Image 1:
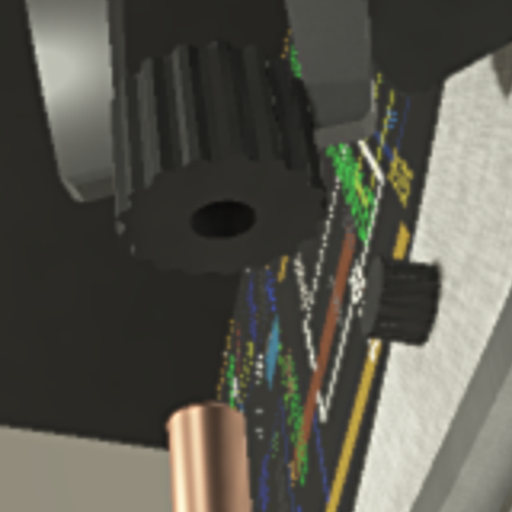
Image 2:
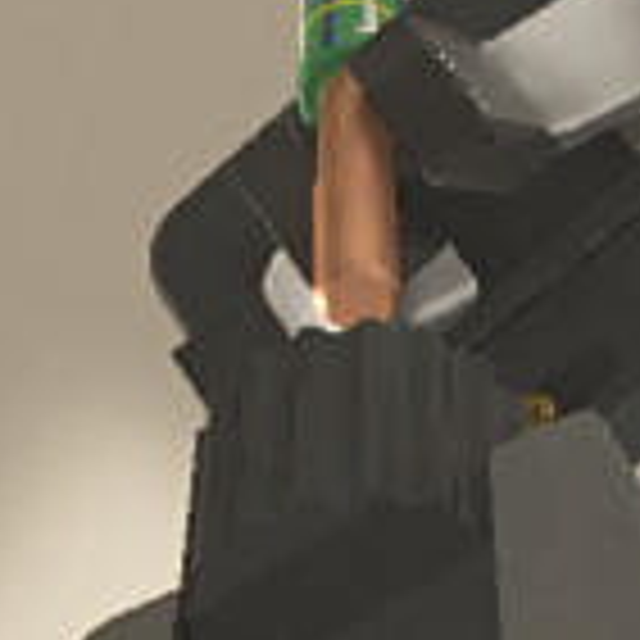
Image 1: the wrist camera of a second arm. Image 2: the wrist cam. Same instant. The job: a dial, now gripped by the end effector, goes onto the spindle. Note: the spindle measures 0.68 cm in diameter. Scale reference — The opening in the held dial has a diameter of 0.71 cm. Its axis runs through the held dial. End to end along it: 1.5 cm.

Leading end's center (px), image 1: (223, 220)
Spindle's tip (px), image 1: (206, 415)
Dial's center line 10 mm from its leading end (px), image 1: (213, 145)
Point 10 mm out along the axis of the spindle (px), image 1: (200, 319)
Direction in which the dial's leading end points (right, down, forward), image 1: [0.10, 0.93, -0.36]
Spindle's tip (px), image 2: (357, 302)
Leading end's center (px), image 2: (364, 453)
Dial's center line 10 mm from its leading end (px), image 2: (365, 566)
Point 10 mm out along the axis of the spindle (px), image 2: (359, 380)
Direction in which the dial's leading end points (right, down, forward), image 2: [0.00, -0.48, 0.88]
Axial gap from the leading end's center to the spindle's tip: 2.3 cm
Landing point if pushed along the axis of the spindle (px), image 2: (359, 257)
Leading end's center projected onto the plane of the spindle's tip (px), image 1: (238, 426)
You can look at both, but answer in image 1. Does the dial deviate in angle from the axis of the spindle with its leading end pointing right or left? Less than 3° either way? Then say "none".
none
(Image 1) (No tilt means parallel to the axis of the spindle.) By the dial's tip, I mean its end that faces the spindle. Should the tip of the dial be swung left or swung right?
It should be swung left.
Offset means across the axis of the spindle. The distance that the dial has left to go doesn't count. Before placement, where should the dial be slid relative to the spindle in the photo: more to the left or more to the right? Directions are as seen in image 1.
It should be slid more to the left.
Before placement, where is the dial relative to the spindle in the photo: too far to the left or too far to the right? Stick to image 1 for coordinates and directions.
It's too far to the right.
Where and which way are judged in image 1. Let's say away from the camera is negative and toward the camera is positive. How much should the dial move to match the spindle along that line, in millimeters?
+3 mm
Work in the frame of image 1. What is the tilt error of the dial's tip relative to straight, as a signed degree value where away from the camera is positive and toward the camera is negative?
+2°
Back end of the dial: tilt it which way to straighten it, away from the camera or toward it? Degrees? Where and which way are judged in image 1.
Away from the camera, 2°
